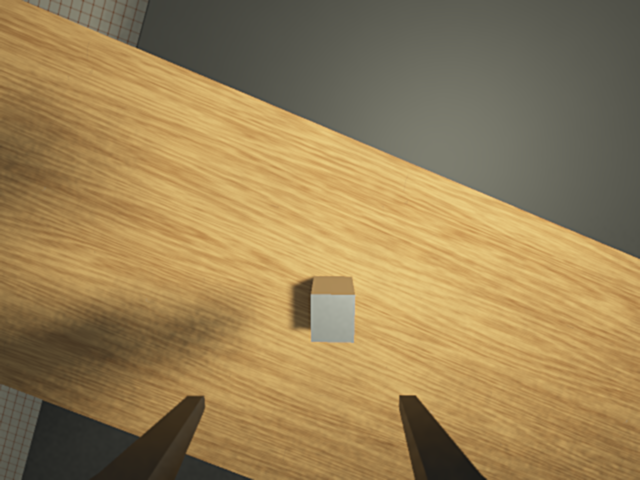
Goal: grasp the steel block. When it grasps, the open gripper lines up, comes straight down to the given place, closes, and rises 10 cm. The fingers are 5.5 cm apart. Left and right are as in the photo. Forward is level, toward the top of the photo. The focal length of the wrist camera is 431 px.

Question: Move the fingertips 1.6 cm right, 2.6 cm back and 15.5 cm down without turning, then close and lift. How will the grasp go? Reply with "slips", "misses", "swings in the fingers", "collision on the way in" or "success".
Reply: success

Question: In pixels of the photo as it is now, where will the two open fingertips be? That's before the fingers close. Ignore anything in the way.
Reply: (301, 304) and (386, 304)

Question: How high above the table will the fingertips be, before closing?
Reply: 2.4 cm
